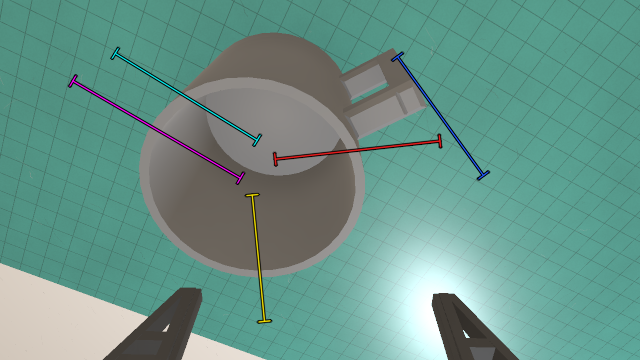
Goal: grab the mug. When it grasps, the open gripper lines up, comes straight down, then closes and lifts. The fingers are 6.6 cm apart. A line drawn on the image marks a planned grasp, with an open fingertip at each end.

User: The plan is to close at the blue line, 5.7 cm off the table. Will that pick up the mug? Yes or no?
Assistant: No
